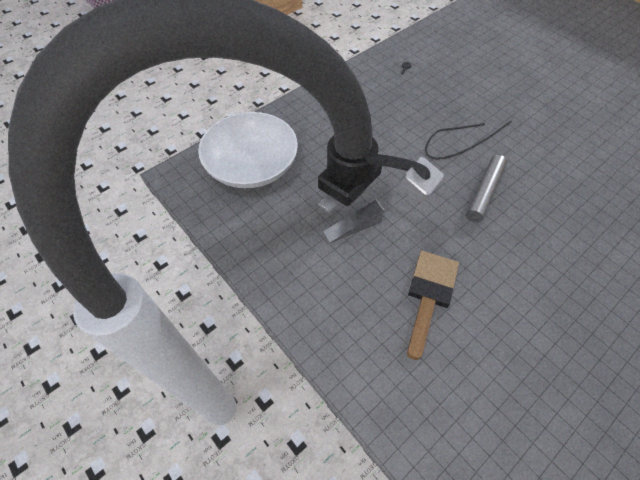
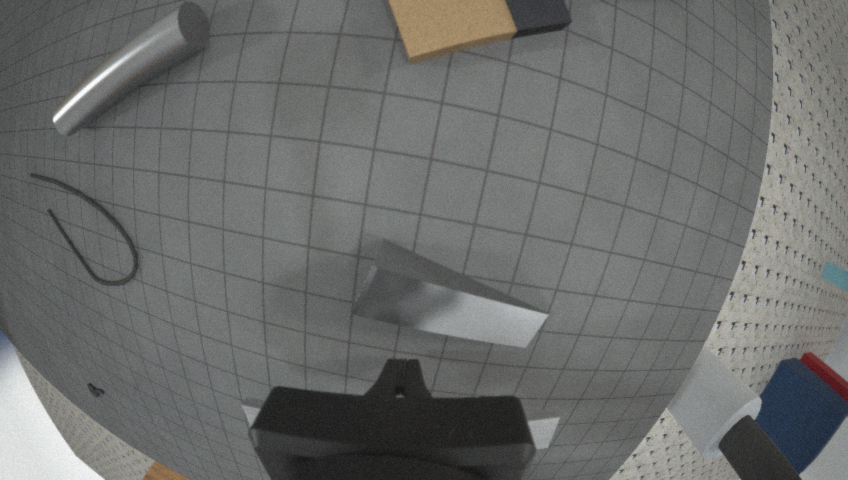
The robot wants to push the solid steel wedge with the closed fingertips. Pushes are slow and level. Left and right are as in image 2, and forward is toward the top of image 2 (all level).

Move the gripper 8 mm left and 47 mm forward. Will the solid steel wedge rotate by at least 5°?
Yes.

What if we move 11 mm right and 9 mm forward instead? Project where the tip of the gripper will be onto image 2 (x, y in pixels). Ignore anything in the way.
(426, 348)

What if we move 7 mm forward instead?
(402, 350)

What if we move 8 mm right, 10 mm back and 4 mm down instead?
(419, 372)

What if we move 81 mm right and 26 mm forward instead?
(569, 314)
